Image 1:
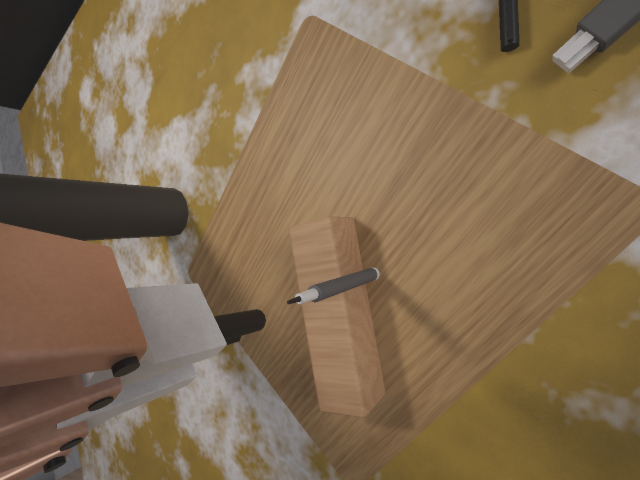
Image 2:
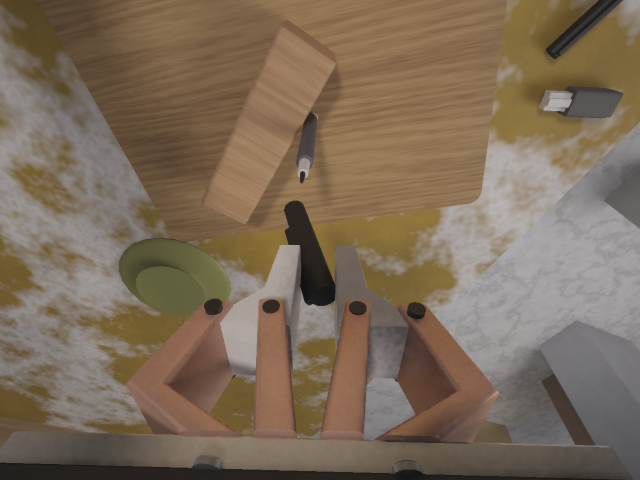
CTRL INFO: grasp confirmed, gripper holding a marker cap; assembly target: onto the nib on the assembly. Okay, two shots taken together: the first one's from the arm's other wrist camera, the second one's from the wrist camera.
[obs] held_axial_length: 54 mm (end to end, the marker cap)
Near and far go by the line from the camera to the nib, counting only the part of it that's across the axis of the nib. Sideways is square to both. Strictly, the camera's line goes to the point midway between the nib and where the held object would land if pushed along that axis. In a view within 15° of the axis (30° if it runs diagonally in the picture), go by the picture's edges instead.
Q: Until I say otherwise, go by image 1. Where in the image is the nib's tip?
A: x=288, y=302
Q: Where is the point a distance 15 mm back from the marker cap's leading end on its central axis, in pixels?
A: x=236, y=324
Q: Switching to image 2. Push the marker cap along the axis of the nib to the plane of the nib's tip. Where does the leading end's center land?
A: x=298, y=185
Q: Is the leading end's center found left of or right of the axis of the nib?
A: left
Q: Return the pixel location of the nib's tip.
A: x=301, y=181
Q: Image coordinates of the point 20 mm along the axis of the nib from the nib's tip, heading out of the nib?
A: x=298, y=202
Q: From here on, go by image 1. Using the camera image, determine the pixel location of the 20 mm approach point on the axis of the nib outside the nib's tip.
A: x=259, y=312
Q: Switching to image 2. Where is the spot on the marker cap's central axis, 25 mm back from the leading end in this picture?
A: x=306, y=243
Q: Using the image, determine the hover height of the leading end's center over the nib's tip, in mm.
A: 22.1
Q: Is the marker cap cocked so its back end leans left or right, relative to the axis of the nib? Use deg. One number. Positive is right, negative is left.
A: 16
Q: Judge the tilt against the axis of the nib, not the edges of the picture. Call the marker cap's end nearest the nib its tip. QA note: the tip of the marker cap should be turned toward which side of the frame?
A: Right
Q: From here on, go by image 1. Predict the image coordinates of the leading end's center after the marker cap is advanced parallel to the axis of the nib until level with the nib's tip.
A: x=288, y=308
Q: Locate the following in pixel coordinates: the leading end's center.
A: x=256, y=320
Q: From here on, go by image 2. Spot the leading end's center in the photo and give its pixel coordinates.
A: x=294, y=209
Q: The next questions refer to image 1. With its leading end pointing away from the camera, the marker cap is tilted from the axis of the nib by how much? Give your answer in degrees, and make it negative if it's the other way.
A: 15
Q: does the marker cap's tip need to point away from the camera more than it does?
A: no
